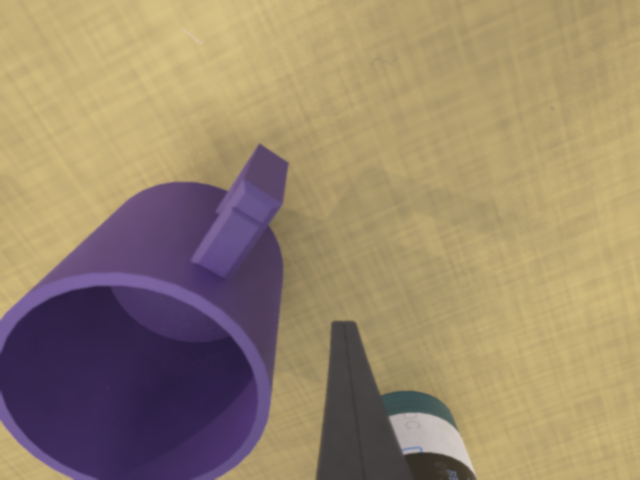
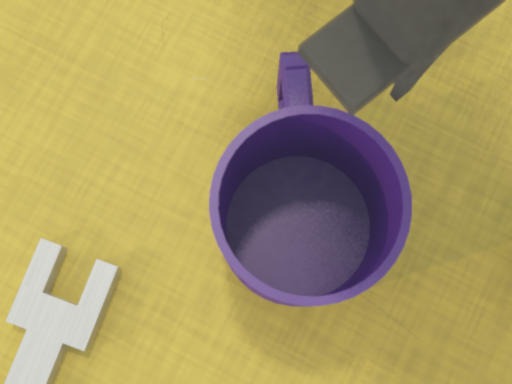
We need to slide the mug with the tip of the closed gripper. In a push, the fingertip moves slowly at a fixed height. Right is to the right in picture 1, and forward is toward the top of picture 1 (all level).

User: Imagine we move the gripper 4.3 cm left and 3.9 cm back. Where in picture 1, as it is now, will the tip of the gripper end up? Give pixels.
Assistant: (207, 428)

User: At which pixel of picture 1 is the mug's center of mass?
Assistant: (181, 297)

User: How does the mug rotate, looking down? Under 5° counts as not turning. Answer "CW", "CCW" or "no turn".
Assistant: CW

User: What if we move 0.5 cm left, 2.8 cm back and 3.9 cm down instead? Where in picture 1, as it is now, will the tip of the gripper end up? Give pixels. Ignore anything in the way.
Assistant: (322, 330)

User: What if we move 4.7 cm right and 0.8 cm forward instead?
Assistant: (505, 300)

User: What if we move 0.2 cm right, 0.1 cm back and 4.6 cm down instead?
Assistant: (339, 258)

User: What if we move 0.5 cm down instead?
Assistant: (341, 315)

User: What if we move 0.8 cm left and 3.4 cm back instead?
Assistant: (317, 414)
